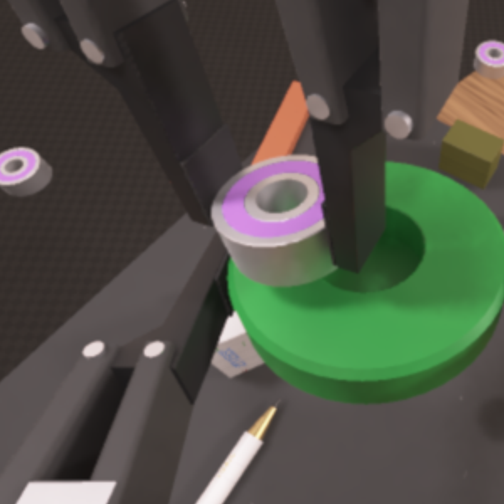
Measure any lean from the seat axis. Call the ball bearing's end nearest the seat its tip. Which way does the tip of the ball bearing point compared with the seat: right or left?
Right
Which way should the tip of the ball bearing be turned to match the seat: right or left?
Left
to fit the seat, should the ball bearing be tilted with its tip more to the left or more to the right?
left
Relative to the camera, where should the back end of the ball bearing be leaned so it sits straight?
Toward the camera
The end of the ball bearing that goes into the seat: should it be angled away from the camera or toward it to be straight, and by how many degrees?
Away from the camera, 3°
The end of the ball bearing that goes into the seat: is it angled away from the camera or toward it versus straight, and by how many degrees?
Toward the camera, 3°
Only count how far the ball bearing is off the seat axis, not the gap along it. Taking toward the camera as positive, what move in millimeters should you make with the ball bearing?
-2.8 mm
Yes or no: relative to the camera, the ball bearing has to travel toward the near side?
No
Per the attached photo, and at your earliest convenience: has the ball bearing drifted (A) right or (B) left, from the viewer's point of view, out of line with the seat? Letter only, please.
B
